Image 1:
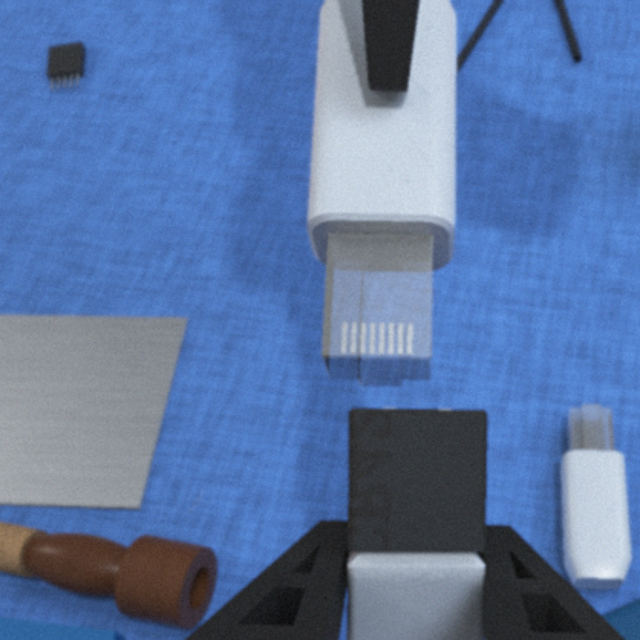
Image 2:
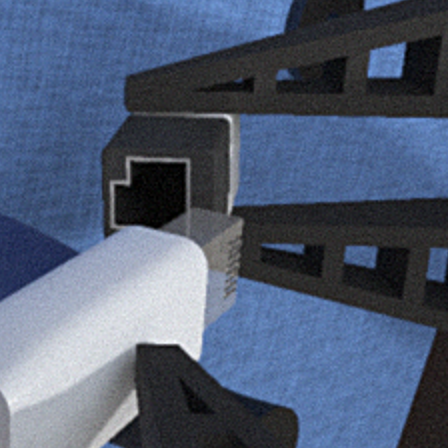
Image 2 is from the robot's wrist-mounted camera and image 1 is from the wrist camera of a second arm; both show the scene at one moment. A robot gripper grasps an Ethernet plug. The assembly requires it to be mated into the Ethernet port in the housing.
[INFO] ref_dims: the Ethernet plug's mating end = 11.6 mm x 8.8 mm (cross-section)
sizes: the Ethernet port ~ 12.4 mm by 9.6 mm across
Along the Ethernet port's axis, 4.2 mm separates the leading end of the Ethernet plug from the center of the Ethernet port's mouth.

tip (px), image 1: [378, 369]
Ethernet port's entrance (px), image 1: [415, 409]
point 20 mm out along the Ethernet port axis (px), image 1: [417, 241]
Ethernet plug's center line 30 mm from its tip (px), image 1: [385, 135]
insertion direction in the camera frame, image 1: [-0.01, 1.00, 0.05]
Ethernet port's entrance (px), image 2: [158, 206]
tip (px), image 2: [215, 254]
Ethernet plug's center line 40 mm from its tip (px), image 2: [37, 385]
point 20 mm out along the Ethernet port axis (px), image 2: [128, 265]
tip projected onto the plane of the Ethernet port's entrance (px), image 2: [219, 242]
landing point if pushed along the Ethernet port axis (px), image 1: [377, 408]

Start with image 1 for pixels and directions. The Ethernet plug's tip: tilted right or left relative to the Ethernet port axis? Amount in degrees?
left, 1 degree

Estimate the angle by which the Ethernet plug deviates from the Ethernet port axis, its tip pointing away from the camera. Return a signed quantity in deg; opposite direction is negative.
-19

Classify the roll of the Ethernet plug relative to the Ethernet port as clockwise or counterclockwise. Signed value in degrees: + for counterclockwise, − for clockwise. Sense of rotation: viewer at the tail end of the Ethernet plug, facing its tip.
-4

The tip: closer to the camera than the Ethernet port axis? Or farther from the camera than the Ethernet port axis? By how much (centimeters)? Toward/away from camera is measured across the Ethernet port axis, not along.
closer, 0.81 cm

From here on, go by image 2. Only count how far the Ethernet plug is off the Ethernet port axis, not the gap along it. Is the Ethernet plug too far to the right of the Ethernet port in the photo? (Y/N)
Y
